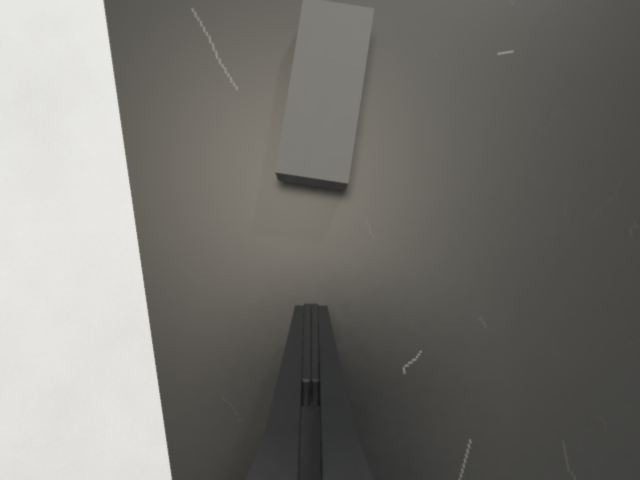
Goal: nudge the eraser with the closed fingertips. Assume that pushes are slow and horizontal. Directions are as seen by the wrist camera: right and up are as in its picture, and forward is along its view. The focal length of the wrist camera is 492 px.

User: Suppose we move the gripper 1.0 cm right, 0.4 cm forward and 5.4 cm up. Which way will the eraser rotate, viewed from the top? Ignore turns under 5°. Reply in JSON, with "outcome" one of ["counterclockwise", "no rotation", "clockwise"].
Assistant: {"outcome": "counterclockwise"}

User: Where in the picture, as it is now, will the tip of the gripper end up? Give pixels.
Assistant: (342, 151)

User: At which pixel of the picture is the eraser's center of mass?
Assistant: (324, 96)
